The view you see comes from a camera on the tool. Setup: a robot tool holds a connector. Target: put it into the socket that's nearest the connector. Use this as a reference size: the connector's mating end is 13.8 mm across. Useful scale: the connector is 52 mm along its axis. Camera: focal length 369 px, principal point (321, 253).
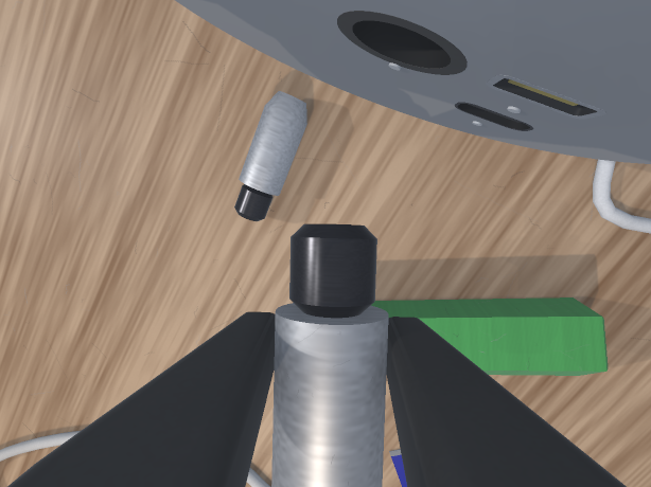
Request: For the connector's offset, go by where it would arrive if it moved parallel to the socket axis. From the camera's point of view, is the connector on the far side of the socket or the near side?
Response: The far side
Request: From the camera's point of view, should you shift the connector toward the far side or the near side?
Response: The near side
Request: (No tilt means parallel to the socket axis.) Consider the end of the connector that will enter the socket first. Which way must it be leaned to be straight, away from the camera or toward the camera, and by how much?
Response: Toward the camera, 12°
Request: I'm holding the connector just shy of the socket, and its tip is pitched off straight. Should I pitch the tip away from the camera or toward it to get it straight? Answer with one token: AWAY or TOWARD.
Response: TOWARD
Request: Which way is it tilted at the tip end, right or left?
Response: left
